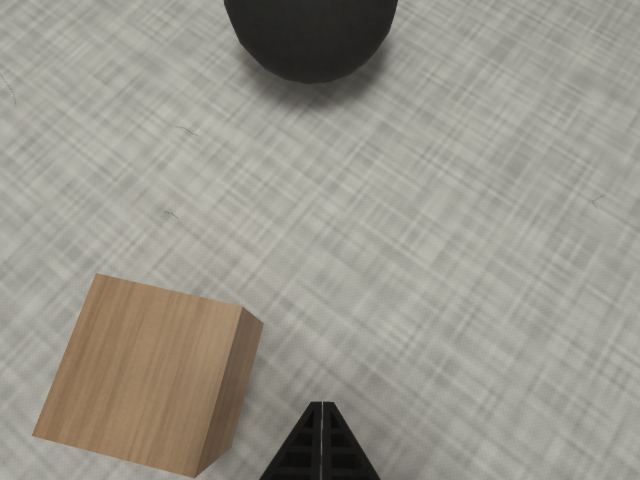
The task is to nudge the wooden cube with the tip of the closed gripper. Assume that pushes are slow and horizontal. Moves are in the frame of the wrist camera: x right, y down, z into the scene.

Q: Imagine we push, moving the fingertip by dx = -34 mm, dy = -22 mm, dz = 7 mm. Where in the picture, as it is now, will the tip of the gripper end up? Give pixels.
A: [211, 328]

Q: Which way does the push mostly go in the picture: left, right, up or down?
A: left

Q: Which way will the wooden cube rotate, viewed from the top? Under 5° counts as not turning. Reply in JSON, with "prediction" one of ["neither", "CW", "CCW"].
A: {"prediction": "CCW"}

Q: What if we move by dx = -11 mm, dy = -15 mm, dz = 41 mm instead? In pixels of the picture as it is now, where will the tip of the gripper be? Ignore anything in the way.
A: [292, 328]

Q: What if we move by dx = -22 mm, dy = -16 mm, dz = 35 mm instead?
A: [261, 327]

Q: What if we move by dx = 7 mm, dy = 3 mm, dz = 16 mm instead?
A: [342, 399]

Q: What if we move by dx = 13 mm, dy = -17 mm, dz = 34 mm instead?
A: [357, 325]

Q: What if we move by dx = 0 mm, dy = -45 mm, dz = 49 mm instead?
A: [321, 248]

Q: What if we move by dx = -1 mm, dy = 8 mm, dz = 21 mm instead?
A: [319, 406]
